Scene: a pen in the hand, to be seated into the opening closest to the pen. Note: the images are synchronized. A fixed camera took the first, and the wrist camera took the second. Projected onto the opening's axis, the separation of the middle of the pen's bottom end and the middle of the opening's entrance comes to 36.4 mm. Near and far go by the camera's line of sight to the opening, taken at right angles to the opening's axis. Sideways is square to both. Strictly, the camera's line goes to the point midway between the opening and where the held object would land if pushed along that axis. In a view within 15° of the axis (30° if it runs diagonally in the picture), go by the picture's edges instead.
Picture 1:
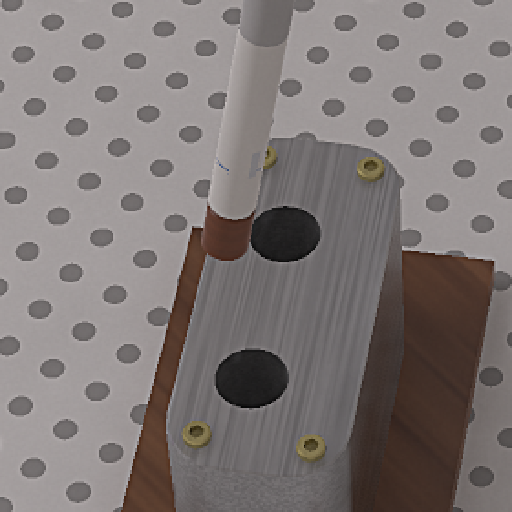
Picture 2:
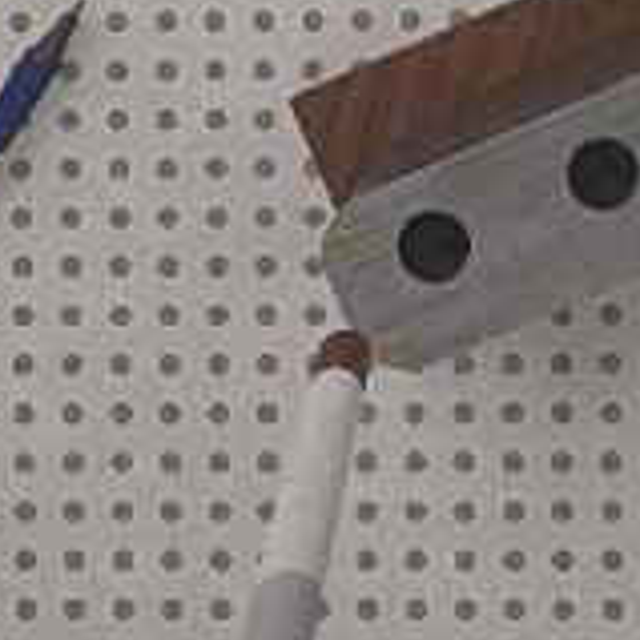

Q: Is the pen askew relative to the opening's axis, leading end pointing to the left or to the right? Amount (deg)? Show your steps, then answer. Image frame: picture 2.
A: Leading end at (345, 350)
50 mm back along its center line: (278, 634)
If it were straight, that would be at (198, 586)
The difference has a component of 94.3 px to the right
At about 10.16 px/mm, that's 94.3 / 10.16 = 9.3 mm
Its back end leans asin(9.3 / 50) = 11° that way, so its leading end points to the left
Final answer: 11° left
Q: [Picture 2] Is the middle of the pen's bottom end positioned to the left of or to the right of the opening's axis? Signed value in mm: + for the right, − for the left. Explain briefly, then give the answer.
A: Leading end at (345, 350), opening at (433, 247)
Gap along the axis ≈ 36.4 mm
Pushed straight in, it lands at (412, 243)
Its miss has a component of 20.5 px to the left
Scale that way ≈ 6.36 px/mm
Offset = 20.5 / 6.36 = 3.2 mm
Final answer: -3.2
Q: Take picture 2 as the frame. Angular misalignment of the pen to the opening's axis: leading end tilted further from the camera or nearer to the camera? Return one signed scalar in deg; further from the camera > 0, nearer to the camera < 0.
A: -1
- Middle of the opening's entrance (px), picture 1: (251, 378)
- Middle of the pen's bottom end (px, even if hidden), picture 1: (224, 247)
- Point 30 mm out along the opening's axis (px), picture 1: (242, 259)
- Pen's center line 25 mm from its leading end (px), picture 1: (245, 130)
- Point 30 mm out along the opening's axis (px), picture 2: (383, 332)
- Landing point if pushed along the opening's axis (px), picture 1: (236, 392)
